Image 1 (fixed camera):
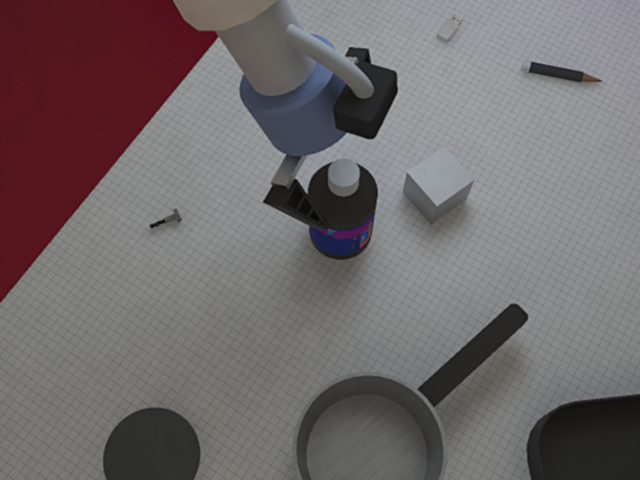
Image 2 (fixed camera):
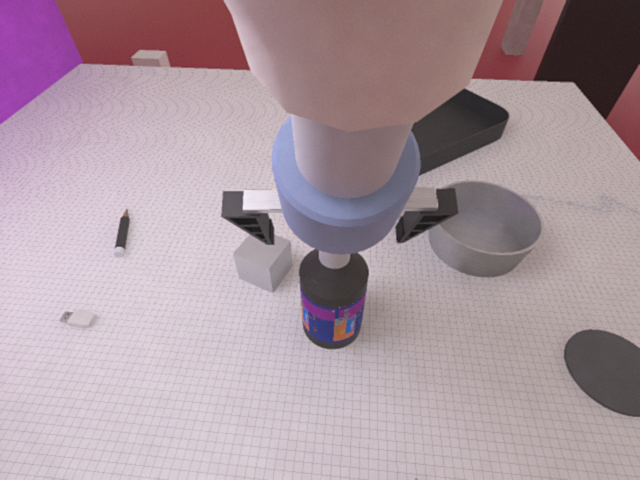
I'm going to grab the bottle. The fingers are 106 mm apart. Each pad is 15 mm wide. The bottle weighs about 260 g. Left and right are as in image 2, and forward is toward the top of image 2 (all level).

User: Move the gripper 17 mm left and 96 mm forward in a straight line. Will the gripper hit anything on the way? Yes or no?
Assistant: No
